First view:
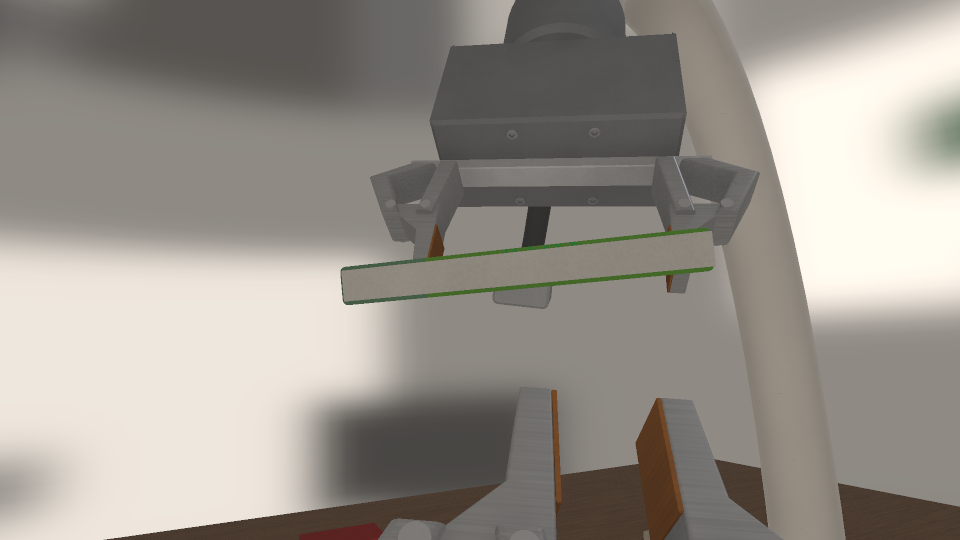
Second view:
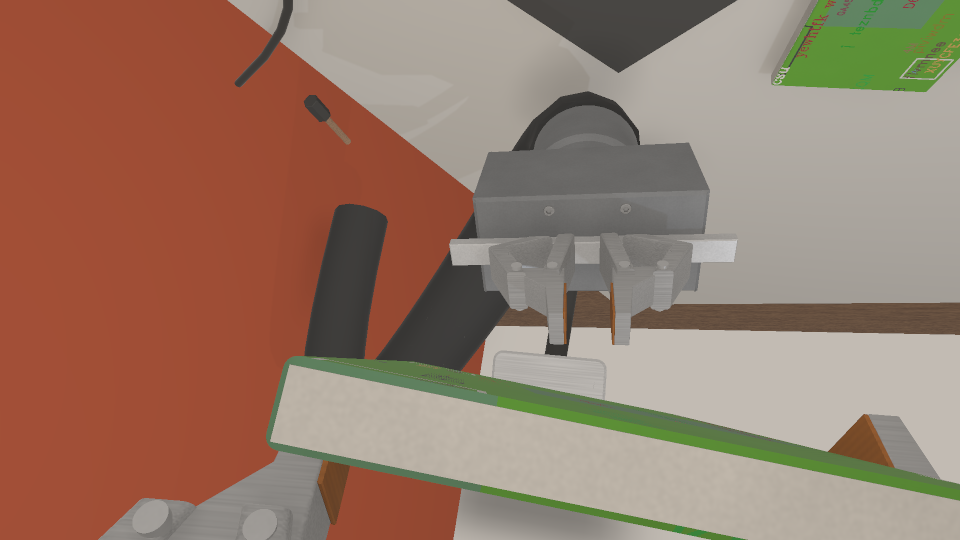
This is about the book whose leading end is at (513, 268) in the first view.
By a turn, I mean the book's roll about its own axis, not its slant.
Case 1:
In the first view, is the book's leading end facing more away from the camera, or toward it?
Toward
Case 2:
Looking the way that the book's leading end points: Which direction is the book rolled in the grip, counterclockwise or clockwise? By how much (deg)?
7 degrees clockwise
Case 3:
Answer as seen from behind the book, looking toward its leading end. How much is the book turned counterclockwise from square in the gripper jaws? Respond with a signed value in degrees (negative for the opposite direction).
-7
